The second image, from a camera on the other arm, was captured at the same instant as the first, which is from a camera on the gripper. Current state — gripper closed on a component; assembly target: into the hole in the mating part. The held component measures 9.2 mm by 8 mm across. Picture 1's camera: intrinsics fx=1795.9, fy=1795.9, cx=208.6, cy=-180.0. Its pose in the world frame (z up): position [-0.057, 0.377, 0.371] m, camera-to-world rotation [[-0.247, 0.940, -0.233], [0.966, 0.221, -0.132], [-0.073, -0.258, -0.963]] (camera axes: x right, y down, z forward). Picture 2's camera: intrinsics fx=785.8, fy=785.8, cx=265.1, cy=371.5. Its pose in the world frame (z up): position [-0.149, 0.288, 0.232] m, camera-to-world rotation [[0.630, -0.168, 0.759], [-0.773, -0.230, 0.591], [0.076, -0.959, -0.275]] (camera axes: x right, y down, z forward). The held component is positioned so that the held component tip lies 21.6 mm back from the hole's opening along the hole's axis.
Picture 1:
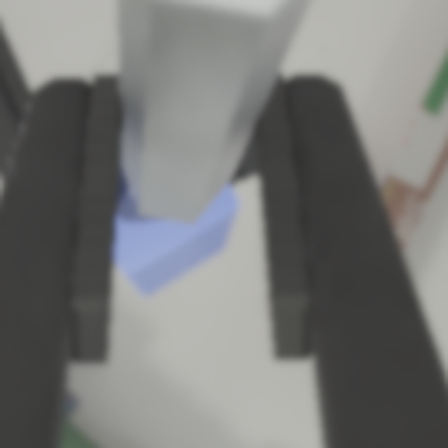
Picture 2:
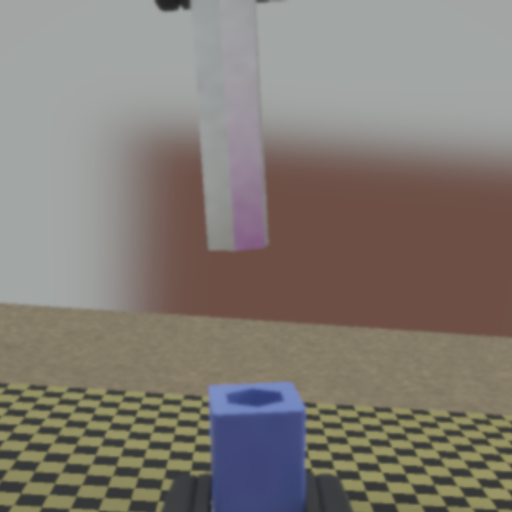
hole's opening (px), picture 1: (146,177)
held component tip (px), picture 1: (175,172)
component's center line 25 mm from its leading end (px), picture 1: (183,129)
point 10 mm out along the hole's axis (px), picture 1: (144,167)
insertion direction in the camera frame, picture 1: [-0.01, 0.28, 0.96]
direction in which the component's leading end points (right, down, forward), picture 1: [-0.04, 0.31, 0.95]
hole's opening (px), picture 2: (254,397)
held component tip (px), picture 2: (238,246)
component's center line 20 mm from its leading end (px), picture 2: (229,97)
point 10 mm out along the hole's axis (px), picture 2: (253,330)
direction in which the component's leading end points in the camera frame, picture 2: [0.05, 0.96, 0.27]
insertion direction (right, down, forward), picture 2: [0.01, 0.96, 0.27]
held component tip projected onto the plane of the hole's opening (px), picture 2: (241,392)
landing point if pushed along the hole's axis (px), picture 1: (177,194)

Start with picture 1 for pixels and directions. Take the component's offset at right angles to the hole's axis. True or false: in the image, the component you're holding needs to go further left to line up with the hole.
True

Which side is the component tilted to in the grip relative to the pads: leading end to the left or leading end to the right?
left

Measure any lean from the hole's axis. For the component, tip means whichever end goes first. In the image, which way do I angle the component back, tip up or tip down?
Tip up

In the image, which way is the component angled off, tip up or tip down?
Tip down

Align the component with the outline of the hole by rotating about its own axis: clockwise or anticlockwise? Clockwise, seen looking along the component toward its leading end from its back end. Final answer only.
anticlockwise

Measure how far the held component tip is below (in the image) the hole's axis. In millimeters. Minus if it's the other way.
+1.6

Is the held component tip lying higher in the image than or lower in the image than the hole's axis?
lower
